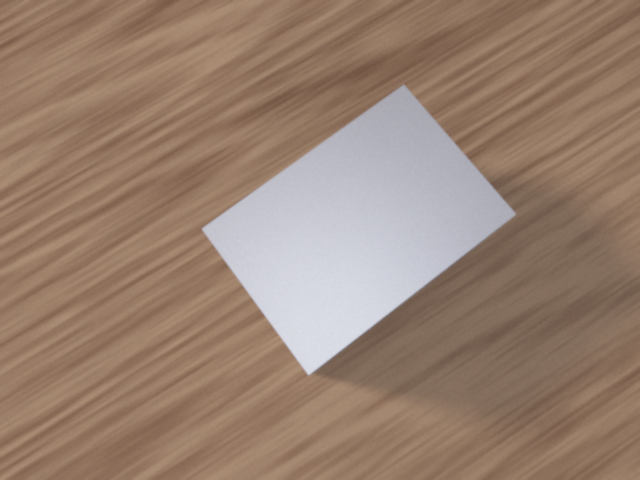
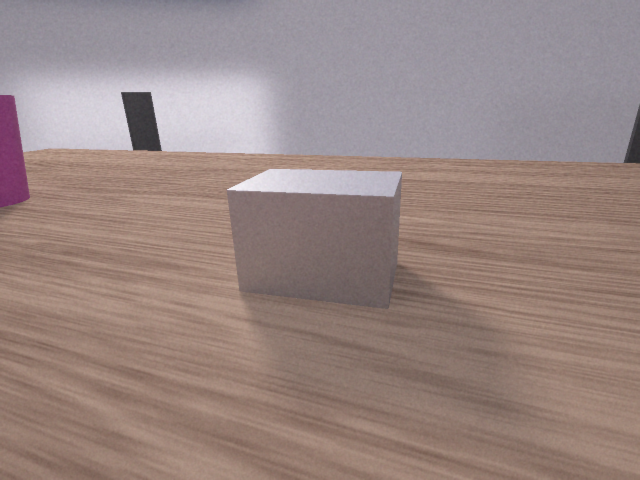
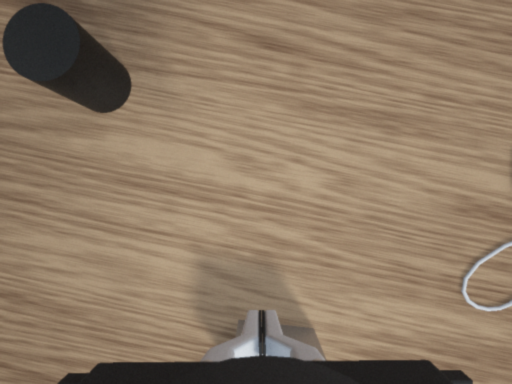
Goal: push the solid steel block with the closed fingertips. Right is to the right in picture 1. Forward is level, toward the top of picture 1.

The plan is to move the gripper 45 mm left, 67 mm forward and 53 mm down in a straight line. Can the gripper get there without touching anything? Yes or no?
Yes
